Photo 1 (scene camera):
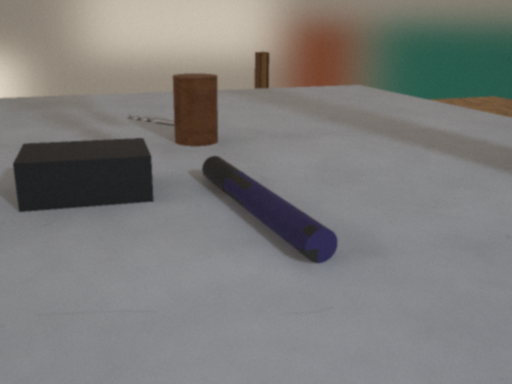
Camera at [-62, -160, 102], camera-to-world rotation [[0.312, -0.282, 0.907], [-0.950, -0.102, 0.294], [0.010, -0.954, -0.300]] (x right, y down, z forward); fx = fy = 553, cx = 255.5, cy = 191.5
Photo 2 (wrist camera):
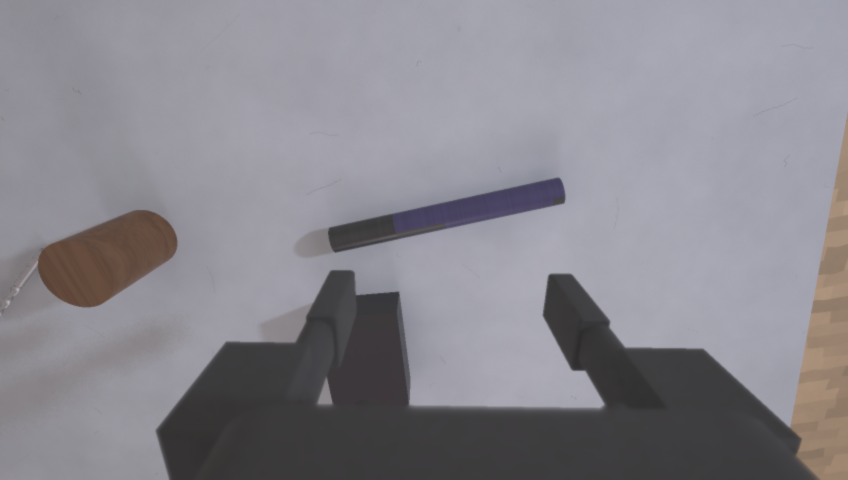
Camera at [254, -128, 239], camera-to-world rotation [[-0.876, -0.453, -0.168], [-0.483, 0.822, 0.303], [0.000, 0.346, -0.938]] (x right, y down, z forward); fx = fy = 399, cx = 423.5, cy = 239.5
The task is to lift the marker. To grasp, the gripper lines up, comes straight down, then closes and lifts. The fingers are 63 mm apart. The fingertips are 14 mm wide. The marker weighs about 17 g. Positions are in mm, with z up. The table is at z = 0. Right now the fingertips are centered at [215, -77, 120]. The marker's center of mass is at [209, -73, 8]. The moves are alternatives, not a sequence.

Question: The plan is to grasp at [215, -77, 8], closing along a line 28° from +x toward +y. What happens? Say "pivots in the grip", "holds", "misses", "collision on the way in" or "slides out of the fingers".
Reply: collision on the way in

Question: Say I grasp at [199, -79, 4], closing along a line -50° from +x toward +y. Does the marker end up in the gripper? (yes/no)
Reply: yes

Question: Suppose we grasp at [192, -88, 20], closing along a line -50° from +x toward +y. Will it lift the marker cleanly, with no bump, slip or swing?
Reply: No

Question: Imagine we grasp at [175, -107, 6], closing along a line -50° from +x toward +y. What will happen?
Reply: It's held firmly, and lifts cleanly.

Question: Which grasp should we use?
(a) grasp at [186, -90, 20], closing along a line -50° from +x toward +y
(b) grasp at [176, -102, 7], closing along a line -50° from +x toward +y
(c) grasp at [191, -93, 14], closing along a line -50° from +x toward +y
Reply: (b)

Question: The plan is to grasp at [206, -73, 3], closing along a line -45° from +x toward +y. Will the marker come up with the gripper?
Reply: Yes
